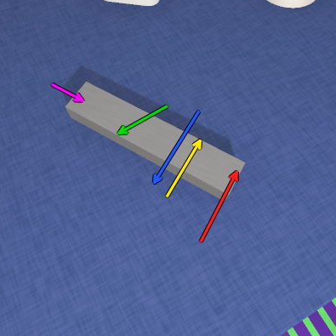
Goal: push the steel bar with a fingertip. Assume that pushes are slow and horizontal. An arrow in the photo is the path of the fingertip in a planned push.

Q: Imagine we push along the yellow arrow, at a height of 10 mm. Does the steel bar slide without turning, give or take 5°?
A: No
